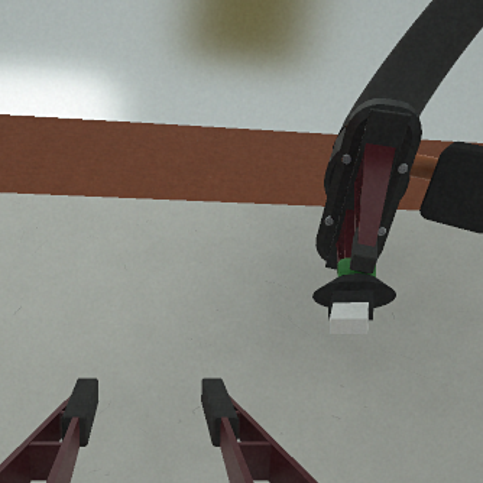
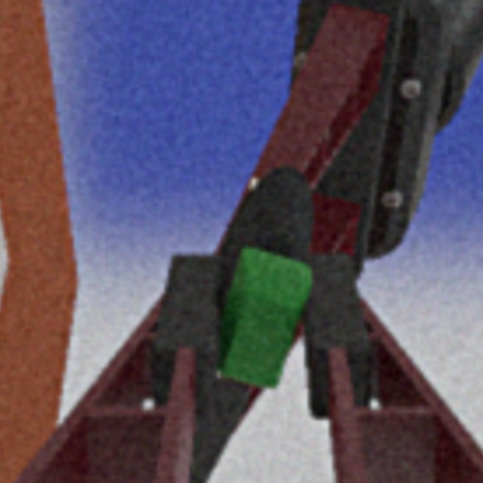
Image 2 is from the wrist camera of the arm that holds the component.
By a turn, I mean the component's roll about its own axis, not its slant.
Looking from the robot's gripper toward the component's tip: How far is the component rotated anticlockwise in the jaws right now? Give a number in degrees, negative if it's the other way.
-16.9
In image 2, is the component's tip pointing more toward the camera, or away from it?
Away
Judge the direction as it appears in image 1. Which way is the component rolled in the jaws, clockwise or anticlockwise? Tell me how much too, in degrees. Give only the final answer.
16.9° anticlockwise
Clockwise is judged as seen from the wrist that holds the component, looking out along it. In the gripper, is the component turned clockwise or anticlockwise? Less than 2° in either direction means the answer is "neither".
Clockwise
